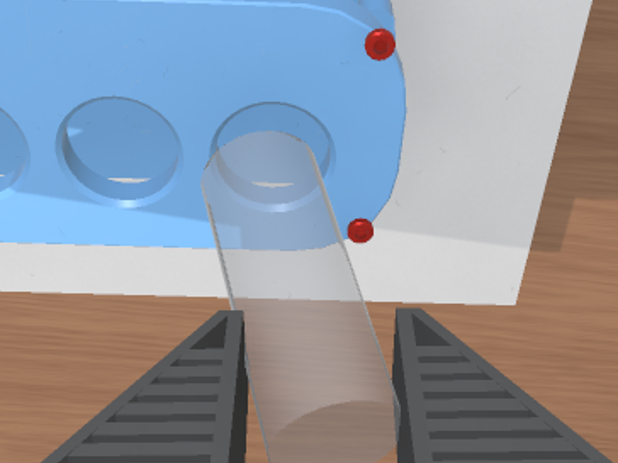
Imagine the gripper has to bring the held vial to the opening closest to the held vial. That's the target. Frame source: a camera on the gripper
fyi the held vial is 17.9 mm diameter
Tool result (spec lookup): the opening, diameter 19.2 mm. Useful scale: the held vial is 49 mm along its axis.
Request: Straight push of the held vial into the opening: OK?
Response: No. Tilt the held vial's tail end 13° left and 11° toward the camera, pivoting on its tip. Move the held vial 2 mm right and 6 mm away from the camera. Then guide it straight in.
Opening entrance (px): (272, 159)
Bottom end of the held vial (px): (258, 172)
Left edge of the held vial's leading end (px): (205, 179)
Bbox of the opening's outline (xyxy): [215, 107, 330, 207]
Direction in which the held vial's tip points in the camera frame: [-0.22, -0.81, 0.54]
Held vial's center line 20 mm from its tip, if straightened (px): (255, 252)
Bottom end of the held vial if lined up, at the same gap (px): (271, 206)
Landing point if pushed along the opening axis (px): (259, 126)
